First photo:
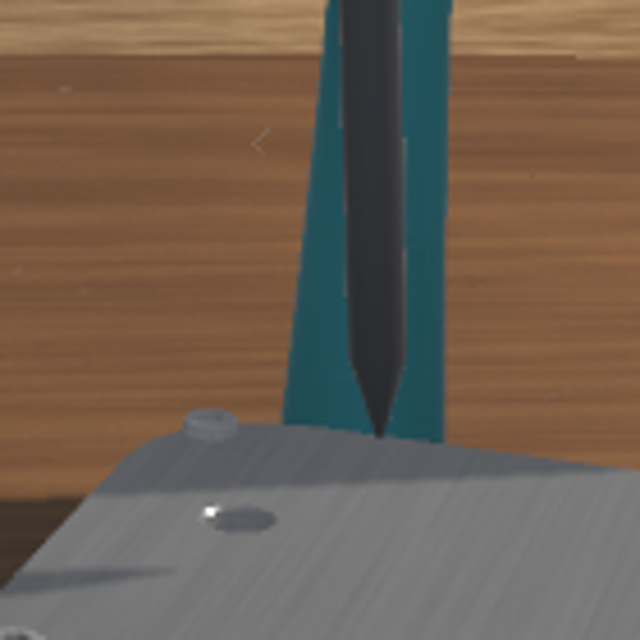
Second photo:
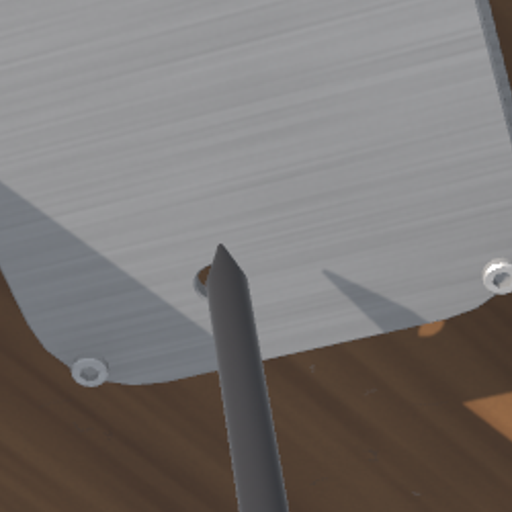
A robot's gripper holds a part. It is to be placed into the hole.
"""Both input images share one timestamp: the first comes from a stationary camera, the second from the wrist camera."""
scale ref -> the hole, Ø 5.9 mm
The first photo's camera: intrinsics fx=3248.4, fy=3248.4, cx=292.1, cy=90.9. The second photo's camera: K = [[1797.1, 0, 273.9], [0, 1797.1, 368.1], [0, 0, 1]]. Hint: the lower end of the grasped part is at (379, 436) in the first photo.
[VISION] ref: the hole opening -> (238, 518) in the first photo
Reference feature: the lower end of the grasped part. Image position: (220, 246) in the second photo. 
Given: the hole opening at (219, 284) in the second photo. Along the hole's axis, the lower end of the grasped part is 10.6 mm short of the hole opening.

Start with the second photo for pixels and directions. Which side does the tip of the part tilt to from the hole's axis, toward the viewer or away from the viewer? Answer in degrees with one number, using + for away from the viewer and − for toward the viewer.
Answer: 0
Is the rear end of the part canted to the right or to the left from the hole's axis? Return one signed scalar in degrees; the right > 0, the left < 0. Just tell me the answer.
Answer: +8
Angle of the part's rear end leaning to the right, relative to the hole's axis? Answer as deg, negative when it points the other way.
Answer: +8
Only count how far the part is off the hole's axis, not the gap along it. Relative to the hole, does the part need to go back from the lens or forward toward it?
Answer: Back from the lens, 13.5 mm.
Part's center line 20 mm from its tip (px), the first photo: (374, 207)
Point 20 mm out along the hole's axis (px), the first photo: (250, 291)
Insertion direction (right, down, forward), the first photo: [-0.05, 0.97, 0.23]
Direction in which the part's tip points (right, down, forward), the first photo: [0.03, 0.94, 0.33]
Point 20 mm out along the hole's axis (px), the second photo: (212, 386)
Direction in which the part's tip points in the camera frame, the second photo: [-0.12, -0.64, 0.76]
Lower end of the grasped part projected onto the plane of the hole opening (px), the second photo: (224, 195)
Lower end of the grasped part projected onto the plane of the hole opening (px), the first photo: (371, 558)
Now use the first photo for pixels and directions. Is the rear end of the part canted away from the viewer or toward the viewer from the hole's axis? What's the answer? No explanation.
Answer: Toward
